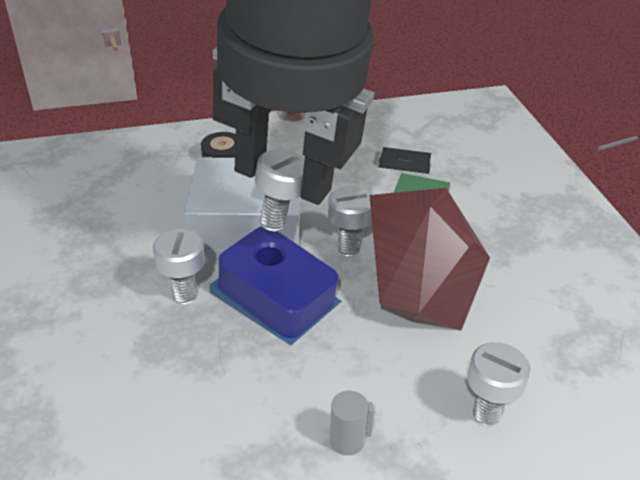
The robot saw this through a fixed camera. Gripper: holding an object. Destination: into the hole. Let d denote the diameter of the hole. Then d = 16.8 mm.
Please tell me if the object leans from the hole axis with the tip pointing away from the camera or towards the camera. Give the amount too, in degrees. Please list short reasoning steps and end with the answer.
If it were straight, the object would be seen about 47° from end-on
It's seen about 50° from end-on
Its tail end leans 50 - 47 = 3° away from the camera, so its tip points towards the camera
=> towards, 3°
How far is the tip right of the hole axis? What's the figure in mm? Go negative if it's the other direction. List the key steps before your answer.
Tip at (272, 222), hole at (269, 253)
Gap along the axis ≈ 25.1 mm
Pushed straight in, it lands at (269, 251)
Its miss has a component of 0.2 px left
Scale that way ≈ 1.59 px/mm
Offset = 0.2 / 1.59 = 0.1 mm
=> -0.1
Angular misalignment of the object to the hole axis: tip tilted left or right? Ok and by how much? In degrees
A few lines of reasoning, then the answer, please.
Tip at (272, 222)
30 mm back along its center line: (280, 184)
If it were straight, that would be at (275, 185)
The difference has a component of 5.1 px right
At about 1.73 px/mm, that's 5.1 / 1.73 = 2.9 mm
Its tail end leans asin(2.9 / 30) = 6° that way, so its tip points left
=> left, 6°
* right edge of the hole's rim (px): (283, 255)
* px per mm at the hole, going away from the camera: 1.1
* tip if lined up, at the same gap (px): (272, 224)
